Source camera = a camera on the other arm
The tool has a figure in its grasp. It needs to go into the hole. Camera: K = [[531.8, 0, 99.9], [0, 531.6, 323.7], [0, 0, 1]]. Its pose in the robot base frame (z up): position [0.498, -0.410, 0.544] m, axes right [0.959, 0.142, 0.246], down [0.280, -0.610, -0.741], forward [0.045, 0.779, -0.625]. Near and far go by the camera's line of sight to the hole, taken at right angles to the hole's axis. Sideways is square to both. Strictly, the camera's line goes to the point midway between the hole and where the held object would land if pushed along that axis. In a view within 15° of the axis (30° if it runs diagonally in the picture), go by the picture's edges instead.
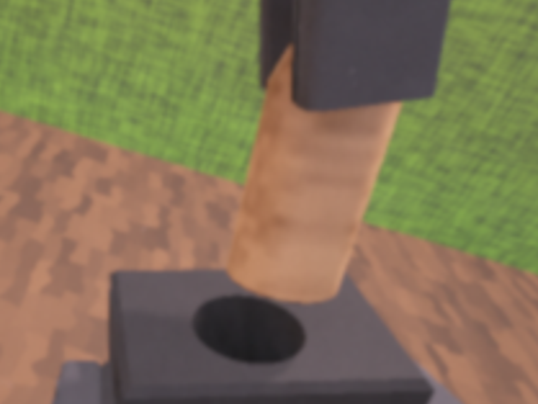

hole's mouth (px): (248, 327)
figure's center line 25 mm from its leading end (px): (317, 144)
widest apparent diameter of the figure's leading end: 107 px
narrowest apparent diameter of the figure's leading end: 37 px
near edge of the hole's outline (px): (238, 361)
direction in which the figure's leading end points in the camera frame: [-0.09, 0.87, 0.48]
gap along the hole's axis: 10 mm
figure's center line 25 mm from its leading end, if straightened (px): (313, 150)
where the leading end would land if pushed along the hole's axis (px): (268, 322)
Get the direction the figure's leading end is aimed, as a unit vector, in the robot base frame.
[0.18, -0.17, -0.97]
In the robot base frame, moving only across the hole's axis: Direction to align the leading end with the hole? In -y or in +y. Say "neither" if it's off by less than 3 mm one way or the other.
neither
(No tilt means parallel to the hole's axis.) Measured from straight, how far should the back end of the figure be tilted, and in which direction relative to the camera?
10°, toward the camera
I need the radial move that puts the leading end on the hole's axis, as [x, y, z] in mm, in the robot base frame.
[-4.2, -2.1, -1.0]
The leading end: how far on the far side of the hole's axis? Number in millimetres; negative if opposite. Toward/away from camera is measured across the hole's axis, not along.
3
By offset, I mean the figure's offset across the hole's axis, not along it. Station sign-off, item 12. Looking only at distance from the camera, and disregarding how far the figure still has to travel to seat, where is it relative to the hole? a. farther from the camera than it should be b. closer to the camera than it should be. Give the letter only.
a
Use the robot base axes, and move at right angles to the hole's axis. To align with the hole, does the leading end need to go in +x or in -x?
-x
